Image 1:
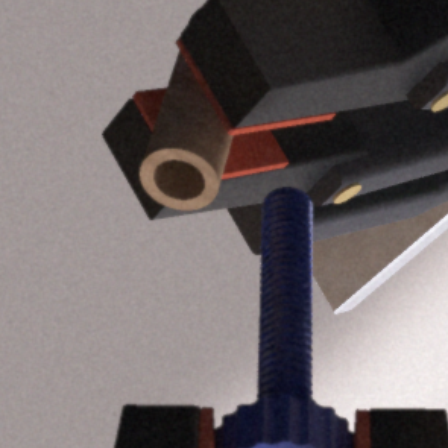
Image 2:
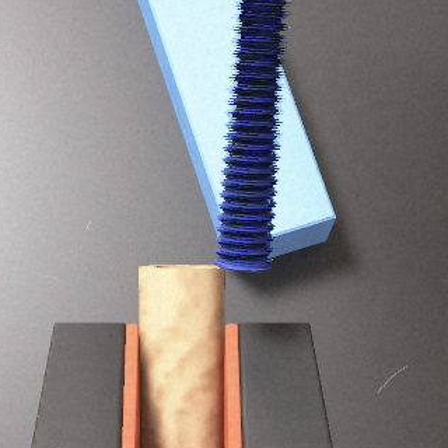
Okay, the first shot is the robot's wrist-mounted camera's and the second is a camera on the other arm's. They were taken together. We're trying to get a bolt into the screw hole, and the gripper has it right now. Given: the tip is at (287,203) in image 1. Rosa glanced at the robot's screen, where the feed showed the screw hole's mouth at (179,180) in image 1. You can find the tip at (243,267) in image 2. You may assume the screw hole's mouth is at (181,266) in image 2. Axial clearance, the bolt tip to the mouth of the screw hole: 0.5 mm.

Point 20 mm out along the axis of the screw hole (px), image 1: (142,302)
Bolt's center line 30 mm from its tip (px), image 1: (284,405)
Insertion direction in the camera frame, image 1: [0.16, -0.77, 0.62]
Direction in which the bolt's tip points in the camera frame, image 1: [0.02, -0.79, 0.61]
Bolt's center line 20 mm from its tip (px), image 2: (258,64)
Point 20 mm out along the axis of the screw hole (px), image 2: (181,82)
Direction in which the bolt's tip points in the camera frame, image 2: [-0.06, 0.97, 0.22]
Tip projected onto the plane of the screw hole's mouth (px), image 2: (243,272)
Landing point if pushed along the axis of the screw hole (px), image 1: (287,200)
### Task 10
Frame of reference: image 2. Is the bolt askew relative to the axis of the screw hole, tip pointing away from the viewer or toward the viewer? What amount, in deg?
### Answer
Away, 7.4°
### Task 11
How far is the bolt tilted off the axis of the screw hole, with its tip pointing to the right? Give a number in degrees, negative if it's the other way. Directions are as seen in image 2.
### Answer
-3.7
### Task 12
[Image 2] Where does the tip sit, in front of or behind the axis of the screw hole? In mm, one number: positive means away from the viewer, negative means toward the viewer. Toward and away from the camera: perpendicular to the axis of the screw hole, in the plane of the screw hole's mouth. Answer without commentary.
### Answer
-11.3
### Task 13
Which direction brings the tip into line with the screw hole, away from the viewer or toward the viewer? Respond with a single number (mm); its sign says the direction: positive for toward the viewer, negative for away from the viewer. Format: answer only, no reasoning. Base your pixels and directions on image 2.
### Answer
-11.3
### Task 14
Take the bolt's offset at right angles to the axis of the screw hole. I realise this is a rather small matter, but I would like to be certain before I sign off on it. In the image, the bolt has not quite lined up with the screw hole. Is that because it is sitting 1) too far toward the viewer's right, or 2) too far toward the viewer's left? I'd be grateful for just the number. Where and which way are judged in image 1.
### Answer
1
